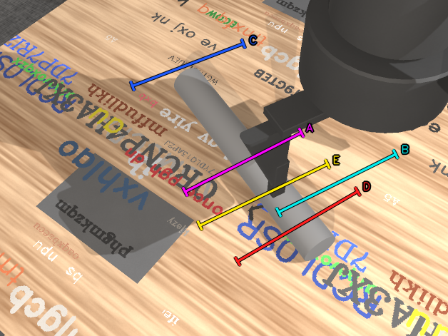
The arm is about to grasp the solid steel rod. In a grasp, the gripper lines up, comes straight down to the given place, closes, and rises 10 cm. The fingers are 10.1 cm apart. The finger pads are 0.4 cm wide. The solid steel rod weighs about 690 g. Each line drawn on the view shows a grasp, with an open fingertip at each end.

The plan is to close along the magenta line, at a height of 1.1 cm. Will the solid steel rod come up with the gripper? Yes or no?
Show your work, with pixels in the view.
Open fingertips: (185, 191) and (301, 132)
Way in: clear.
The fingers overlap it by 1.4 cm from their tips.
Width at the pads: 2.5 cm
Once gripped, the pads press on it head-on.
Weight: about 690 g
Center of mass: (246, 155), 0.3 cm horizontally from the middle of where it's gripped
The pads can hold that.
Answer: Yes
